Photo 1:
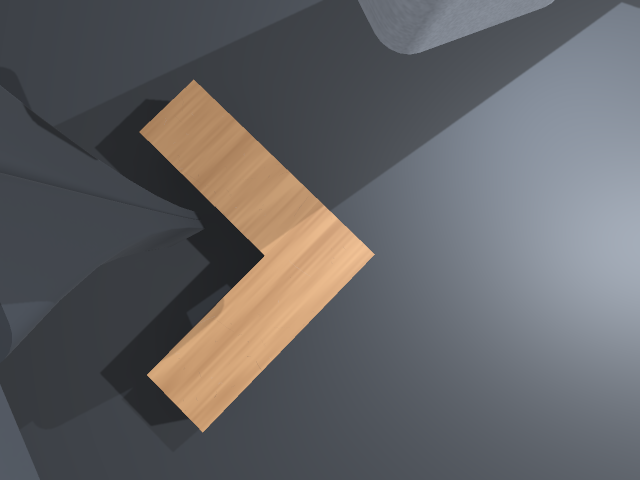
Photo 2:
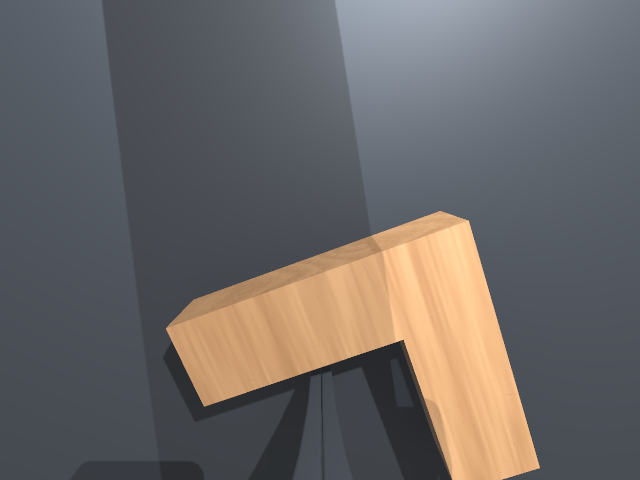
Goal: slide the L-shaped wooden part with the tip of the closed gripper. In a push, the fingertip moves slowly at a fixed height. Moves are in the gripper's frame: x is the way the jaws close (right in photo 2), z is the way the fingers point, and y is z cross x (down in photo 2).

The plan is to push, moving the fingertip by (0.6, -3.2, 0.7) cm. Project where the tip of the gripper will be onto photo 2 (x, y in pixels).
(337, 291)

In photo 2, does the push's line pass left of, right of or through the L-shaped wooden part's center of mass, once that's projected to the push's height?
Left of it

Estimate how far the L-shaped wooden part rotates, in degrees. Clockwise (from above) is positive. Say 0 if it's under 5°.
25
